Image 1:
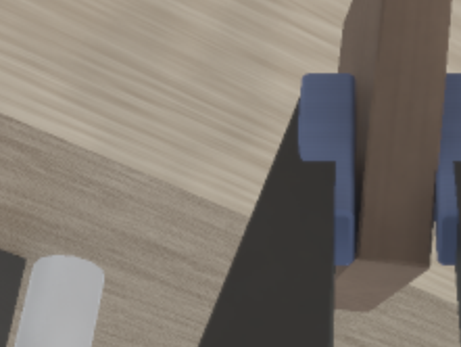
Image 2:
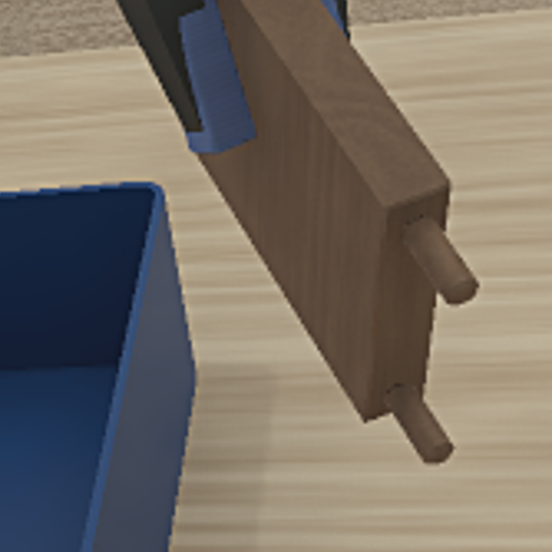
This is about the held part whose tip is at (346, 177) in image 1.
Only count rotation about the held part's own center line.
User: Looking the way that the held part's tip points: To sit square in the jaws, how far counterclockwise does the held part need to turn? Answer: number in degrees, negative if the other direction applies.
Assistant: +6

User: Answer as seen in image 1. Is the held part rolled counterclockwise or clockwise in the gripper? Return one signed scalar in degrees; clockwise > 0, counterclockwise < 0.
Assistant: +6

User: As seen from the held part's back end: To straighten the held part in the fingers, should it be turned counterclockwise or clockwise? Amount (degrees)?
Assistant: Counterclockwise, 6 deg
